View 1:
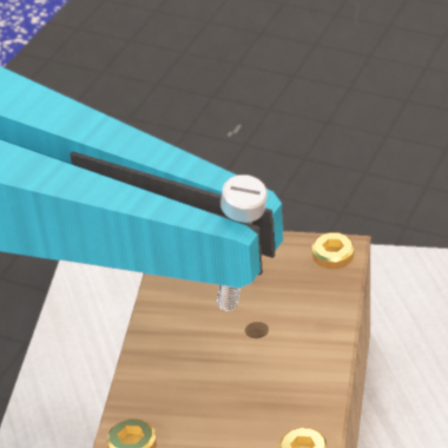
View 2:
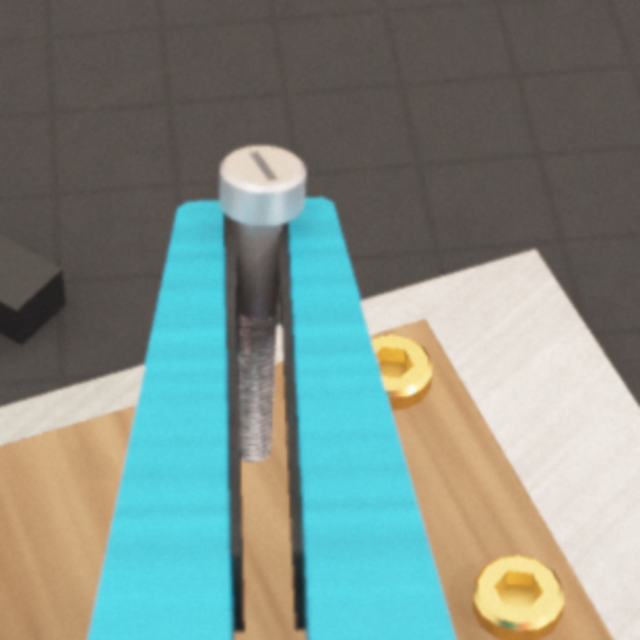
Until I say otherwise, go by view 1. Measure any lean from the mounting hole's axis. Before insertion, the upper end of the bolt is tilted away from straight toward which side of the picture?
Right
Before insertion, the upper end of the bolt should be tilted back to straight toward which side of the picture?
Left
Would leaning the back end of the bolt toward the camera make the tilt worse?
Yes
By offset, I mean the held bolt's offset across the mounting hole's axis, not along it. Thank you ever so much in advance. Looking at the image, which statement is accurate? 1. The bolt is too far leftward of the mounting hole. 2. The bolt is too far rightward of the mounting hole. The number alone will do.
1
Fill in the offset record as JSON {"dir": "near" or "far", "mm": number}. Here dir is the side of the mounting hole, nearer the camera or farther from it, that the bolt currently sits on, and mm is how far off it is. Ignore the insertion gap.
{"dir": "near", "mm": 6.5}
